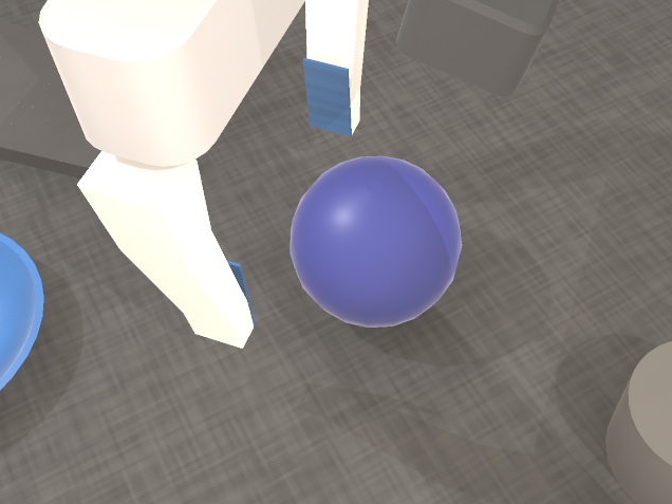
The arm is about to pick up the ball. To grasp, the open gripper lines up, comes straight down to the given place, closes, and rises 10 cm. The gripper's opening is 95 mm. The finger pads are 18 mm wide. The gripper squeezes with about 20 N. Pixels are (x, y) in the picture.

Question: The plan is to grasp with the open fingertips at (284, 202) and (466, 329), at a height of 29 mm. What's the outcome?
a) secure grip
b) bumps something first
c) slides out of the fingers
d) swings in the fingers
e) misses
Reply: a
